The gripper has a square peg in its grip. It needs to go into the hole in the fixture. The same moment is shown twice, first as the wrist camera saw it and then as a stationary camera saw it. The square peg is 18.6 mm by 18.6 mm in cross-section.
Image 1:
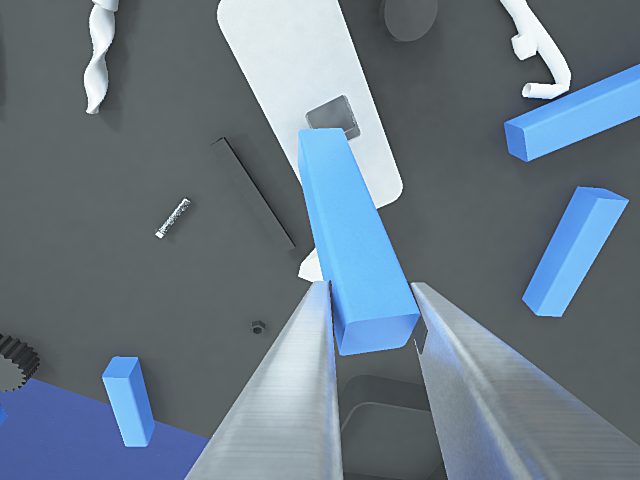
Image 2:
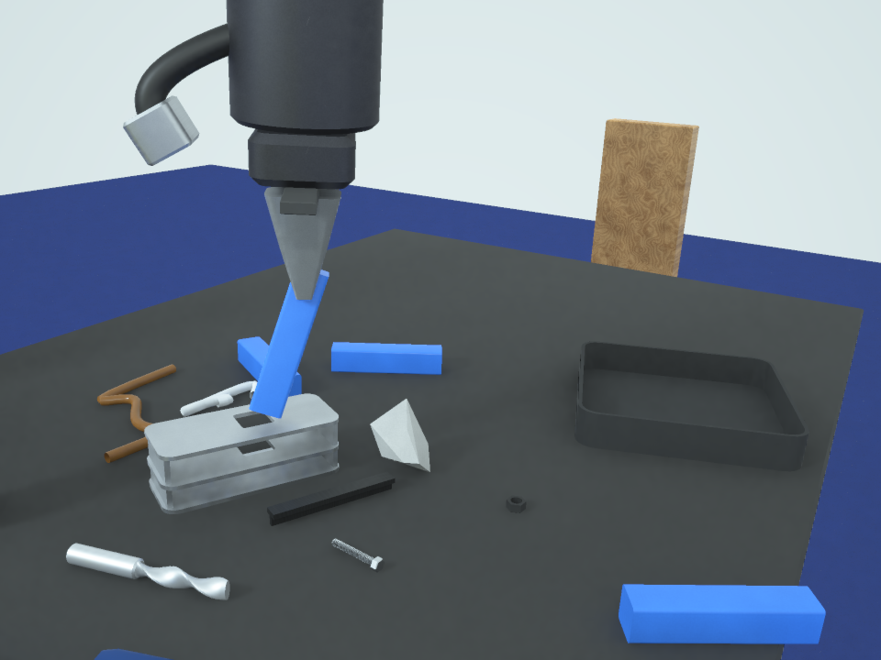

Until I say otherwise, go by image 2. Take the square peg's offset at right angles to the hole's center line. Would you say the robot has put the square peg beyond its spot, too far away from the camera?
No
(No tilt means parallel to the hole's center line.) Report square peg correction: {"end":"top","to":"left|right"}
{"end":"top","to":"left"}
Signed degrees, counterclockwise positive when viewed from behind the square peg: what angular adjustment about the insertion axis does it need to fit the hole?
+26
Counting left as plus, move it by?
7.2 mm
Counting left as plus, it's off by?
-7.2 mm
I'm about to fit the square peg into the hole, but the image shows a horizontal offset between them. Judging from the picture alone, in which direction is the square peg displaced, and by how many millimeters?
Right, 7.2 mm.
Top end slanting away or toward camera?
away
